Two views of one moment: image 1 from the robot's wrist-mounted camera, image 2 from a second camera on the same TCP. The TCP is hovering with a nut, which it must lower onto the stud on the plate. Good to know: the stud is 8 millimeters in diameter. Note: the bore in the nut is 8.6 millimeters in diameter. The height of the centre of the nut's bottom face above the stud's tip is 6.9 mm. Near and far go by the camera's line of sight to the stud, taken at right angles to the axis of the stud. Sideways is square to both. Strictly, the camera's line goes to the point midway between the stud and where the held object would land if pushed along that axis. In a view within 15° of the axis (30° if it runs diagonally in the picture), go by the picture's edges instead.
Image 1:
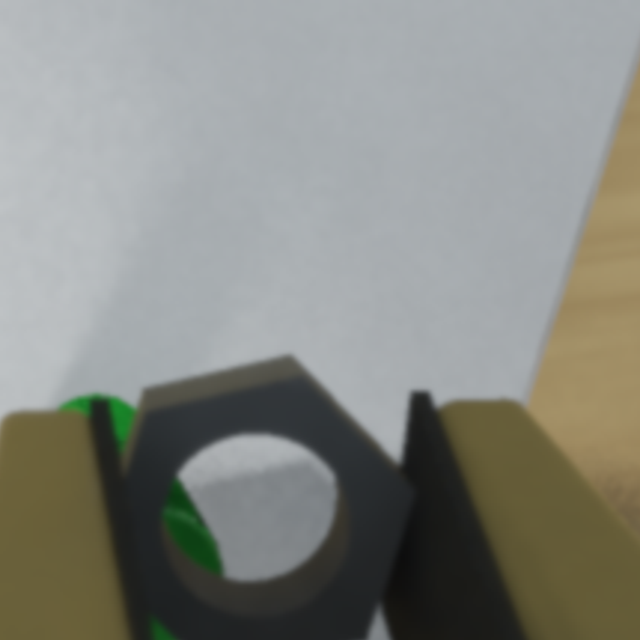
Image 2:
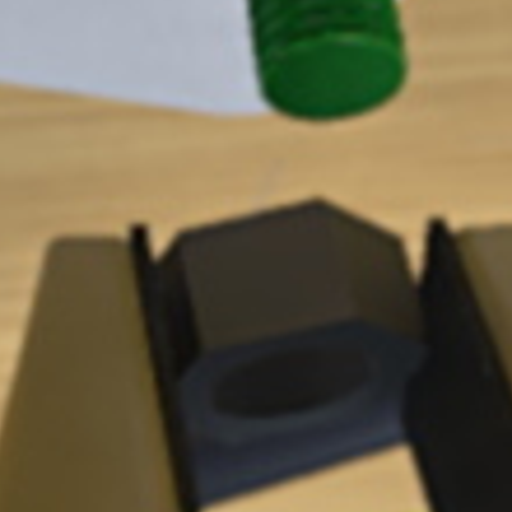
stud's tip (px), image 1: (152, 580)
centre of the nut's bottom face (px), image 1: (247, 495)
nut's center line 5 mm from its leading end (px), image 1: (253, 517)
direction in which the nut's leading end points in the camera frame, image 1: [0.11, -0.11, 0.99]
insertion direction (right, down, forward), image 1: [-0.01, -0.15, 0.99]
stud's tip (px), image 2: (333, 83)
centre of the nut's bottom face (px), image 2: (260, 264)
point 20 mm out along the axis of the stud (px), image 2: (392, 442)
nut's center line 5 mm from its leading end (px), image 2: (282, 351)
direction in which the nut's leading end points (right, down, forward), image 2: [-0.14, -0.84, 0.53]
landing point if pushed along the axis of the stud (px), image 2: (245, 152)
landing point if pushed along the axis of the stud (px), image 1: (224, 461)

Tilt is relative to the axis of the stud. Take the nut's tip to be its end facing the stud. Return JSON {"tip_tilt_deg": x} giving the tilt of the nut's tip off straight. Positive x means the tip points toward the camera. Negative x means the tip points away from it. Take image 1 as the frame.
{"tip_tilt_deg": -5.4}

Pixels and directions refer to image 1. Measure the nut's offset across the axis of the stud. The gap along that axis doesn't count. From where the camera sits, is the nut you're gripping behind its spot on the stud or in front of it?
In front

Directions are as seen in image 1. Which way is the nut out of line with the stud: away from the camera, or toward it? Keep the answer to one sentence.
It is out of line toward the camera.

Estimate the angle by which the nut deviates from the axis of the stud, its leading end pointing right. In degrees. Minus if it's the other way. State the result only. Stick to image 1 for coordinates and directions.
4.8

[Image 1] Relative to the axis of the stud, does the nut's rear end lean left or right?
left

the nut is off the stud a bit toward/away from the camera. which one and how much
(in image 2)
away, 5.4 mm
